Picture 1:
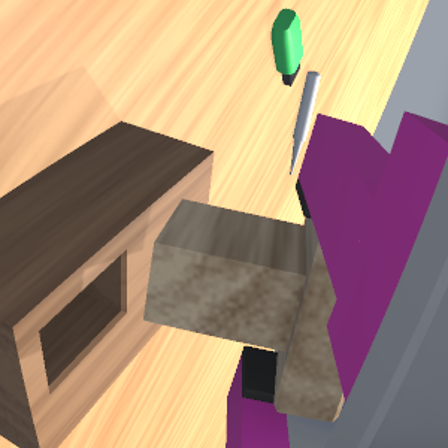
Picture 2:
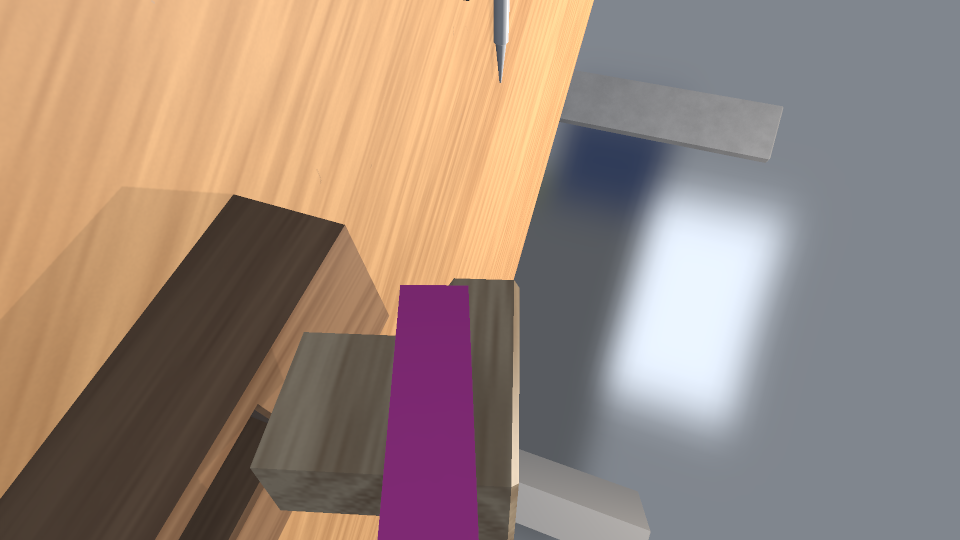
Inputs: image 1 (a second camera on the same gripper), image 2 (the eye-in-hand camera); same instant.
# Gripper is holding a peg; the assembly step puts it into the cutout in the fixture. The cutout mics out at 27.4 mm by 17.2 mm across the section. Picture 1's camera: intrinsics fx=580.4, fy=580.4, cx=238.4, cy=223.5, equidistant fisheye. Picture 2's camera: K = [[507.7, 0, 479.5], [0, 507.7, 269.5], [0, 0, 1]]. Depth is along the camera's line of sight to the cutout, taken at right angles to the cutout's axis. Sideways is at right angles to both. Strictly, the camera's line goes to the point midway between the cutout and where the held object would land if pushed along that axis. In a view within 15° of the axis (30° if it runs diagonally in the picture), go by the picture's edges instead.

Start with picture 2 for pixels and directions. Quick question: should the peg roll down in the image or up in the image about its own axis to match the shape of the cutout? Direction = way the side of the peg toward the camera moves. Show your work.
Across its leading end, its midline runs from (266, 490) to (314, 358)
Matched to the cutout, that would run from (273, 496) to (309, 349)
So it's rolled about 15° up in the image
So: Down

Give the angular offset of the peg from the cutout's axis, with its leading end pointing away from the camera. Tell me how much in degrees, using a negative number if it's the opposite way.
-3

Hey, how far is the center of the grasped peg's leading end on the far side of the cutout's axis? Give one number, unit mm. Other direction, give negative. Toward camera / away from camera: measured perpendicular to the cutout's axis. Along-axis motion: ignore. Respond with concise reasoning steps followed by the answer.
Picture 2: leading end at (292, 417), cutout at (237, 489)
Picture 1: leading end at (163, 255), cutout at (88, 320)
Let g be the gap along the axis, d the offset away from picture 2's camera, and s the offset downward in picture 2
s ≈ -14.7 mm
In picture 2 it looks 2.0 mm out along the axis: 0.88 g + 0.47 d + 0.03 s = 2.0
In picture 1 it looks -18.9 mm across the axis (down is positive): 0.58 d + 0.81 s = -18.9
Solving: g = 9.2 mm, d = -12.1 mm
So: -12.1

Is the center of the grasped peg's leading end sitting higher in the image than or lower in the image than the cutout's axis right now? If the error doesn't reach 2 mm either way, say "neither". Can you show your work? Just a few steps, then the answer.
Leading end at (292, 417), cutout at (237, 489)
Gap along the axis ≈ 9.3 mm
Pushed straight in, it lands at (250, 401)
Its miss has a component of 87.0 px up in the image
Scale that way ≈ 5.91 px/mm
Offset = 87.0 / 5.91 = 14.7 mm
So: Higher
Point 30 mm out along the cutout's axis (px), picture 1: (216, 382)
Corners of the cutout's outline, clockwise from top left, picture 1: (42, 331), (124, 254), (124, 312), (52, 389)
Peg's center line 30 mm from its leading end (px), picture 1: (307, 286)
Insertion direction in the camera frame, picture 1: [-0.90, -0.34, 0.28]
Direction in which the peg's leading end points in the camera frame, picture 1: [-0.98, -0.21, 0.03]
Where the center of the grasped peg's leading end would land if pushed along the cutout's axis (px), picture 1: (126, 239)
